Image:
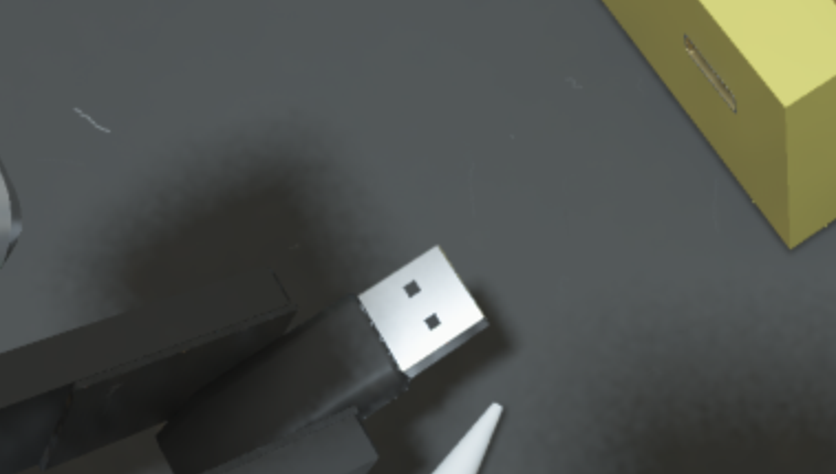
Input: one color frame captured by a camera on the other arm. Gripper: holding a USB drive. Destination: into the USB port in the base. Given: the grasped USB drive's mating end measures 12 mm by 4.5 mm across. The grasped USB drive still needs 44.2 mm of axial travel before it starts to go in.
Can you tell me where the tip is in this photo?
(464, 284)
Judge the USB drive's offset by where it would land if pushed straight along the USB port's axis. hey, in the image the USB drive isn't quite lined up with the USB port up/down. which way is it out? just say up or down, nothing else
down
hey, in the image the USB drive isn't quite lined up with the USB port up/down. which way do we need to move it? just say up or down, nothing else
up
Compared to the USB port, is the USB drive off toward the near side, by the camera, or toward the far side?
Toward the near side, 4.9 mm.
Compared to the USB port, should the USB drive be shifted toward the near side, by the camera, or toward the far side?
Toward the far side, 4.9 mm.
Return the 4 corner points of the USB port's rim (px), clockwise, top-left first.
(685, 35), (733, 96), (735, 112), (688, 51)
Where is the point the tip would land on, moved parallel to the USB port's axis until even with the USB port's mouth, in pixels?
(740, 108)
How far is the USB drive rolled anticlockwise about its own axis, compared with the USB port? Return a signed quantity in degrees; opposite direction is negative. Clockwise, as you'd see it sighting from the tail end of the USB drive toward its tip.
-6
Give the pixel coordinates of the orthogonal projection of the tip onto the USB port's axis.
(438, 241)
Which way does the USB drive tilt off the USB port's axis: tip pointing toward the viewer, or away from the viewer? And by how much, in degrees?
away, 1°
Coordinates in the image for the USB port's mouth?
(710, 73)
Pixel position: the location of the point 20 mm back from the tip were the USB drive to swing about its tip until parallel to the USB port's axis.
(324, 372)
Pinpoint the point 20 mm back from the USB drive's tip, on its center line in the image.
(326, 375)
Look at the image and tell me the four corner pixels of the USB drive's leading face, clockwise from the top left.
(437, 243), (444, 252), (490, 325), (485, 317)
